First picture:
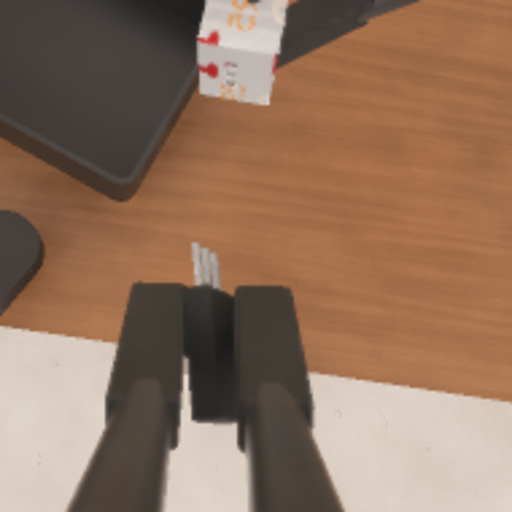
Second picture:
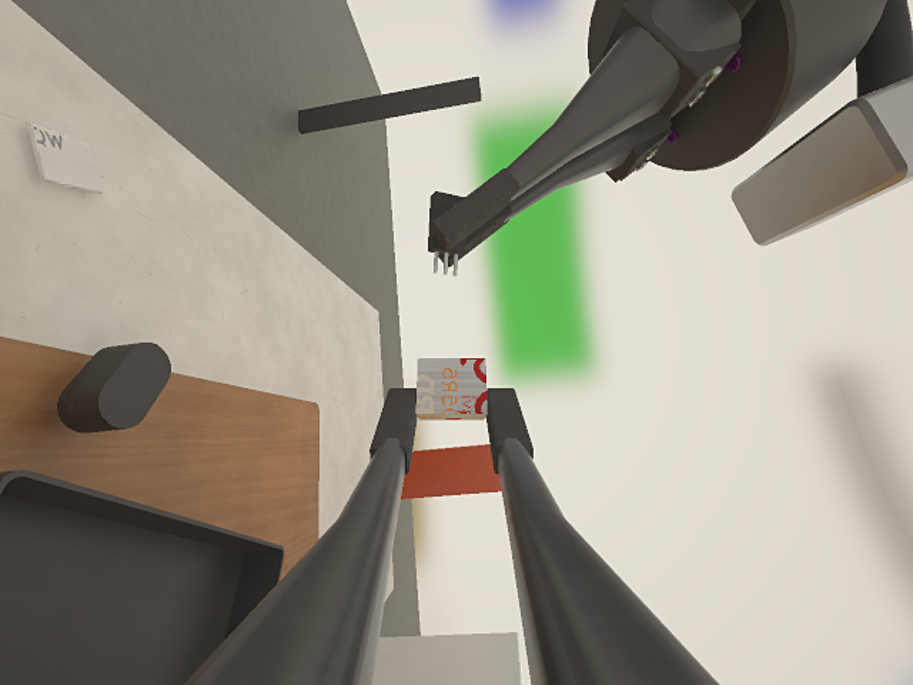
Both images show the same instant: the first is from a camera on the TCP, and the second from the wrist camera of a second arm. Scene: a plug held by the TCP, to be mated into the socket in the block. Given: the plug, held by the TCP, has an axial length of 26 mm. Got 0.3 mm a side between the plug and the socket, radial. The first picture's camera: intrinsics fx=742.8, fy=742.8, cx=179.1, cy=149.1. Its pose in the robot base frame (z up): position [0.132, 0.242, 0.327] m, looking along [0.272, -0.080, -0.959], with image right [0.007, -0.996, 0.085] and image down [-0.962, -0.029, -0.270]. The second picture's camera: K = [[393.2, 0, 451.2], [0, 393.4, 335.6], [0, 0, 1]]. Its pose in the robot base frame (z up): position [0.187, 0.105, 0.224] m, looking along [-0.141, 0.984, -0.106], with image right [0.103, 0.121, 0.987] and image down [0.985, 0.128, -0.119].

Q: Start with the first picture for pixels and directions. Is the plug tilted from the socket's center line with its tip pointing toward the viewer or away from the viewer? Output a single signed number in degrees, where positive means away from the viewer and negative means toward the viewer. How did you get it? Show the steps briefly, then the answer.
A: If it were straight, the plug would be seen about 76° from end-on
It's seen about 73° from end-on
Its rear end leans 76 - 73 = 3° toward the viewer, so its tip points away from the viewer
So: 3

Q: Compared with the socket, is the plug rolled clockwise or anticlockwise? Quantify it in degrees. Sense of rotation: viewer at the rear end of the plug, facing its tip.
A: Anticlockwise, 23 degrees

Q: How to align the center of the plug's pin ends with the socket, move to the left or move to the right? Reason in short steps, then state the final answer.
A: Tip at (205, 248), socket at (230, 75)
Gap along the axis ≈ 30.0 mm
Pushed straight in, it lands at (239, 82)
Its miss has a component of 9.6 px to the right
Scale that way ≈ 5.82 px/mm
Offset = 9.6 / 5.82 = 1.6 mm
So: Left

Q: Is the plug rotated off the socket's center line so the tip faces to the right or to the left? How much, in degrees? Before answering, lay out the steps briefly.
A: Tip at (205, 248)
20 mm back along its center line: (218, 378)
If it were straight, that would be at (178, 377)
The difference has a component of 38.8 px to the right
At about 6.76 px/mm, that's 38.8 / 6.76 = 5.7 mm
Its rear end leans asin(5.7 / 20) = 17° that way, so its tip points to the left
So: Left, 17 degrees

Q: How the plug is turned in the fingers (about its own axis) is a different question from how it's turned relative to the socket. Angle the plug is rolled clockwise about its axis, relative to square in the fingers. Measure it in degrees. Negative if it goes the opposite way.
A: -23

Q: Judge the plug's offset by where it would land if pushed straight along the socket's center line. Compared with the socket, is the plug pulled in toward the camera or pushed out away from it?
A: Pushed out

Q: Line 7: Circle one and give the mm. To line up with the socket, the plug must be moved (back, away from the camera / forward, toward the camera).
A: Forward, toward the camera, 2.0 mm
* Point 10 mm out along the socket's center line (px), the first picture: (219, 128)
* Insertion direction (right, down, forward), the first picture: [0.21, -0.91, 0.35]
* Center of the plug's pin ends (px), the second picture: (445, 274)
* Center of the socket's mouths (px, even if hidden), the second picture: (451, 364)
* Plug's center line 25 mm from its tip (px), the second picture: (448, 199)
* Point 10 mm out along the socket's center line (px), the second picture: (451, 333)
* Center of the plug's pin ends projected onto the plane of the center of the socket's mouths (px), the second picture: (444, 362)

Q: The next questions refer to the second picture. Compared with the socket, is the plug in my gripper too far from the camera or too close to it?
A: It's too close to the camera.
